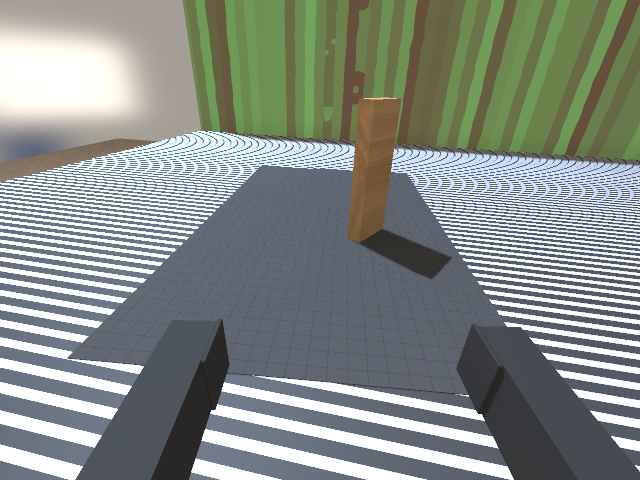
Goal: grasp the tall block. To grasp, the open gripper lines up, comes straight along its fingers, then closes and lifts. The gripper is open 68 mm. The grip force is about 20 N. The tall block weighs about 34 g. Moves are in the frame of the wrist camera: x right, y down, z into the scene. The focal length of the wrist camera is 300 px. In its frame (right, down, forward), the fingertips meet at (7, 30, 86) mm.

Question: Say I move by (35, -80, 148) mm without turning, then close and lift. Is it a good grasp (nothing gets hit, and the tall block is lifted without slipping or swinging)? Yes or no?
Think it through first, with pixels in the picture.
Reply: Open fingertips: (330, 173) and (417, 176)
Their height above the table: 59 mm
Way in: clear.
The fingers overlap it by 3 mm from their tips.
They meet a corner or a slope.
That's too steep for friction to hold.
Answer: No

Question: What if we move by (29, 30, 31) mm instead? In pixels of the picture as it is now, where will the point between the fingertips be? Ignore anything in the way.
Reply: (412, 394)

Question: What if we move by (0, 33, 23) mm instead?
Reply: (340, 415)

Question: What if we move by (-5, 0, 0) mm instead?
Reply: (329, 344)
